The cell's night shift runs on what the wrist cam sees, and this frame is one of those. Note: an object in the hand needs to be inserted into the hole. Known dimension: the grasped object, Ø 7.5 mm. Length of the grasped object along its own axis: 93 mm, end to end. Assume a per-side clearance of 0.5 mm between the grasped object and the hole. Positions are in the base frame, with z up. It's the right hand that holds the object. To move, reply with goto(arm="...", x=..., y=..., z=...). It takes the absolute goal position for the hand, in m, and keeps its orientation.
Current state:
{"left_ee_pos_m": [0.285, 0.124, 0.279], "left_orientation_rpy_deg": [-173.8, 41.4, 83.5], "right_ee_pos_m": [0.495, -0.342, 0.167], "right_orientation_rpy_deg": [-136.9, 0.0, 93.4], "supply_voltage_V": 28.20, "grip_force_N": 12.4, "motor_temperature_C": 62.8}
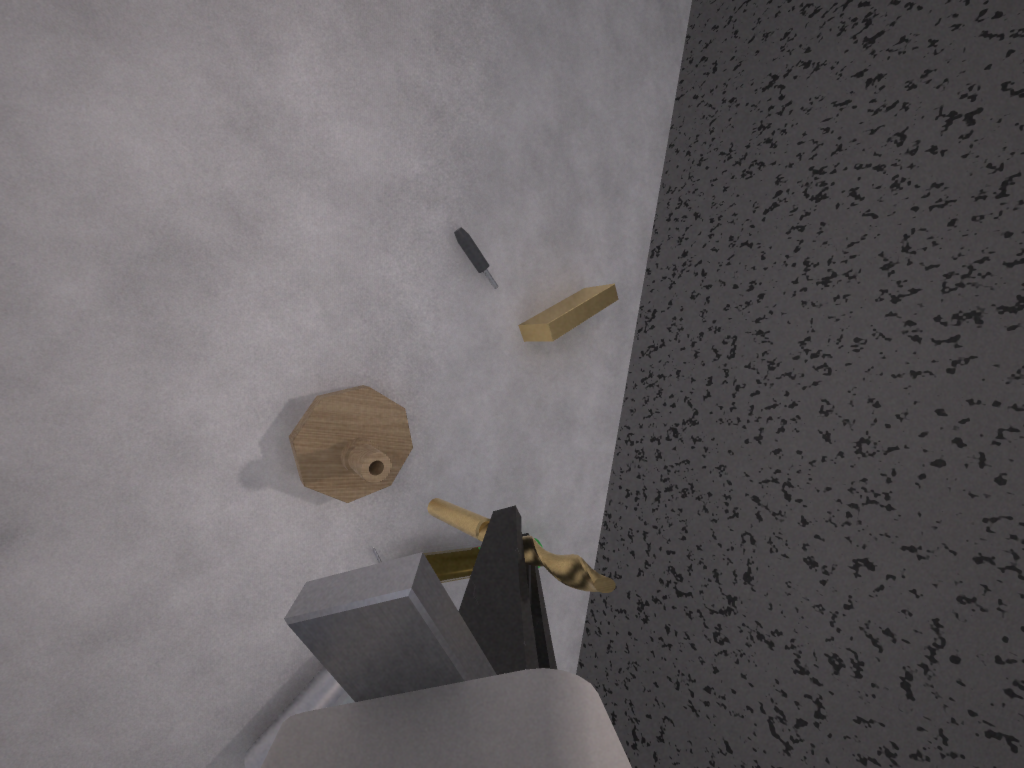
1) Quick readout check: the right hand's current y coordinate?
-0.342 m

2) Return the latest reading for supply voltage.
28.20 V
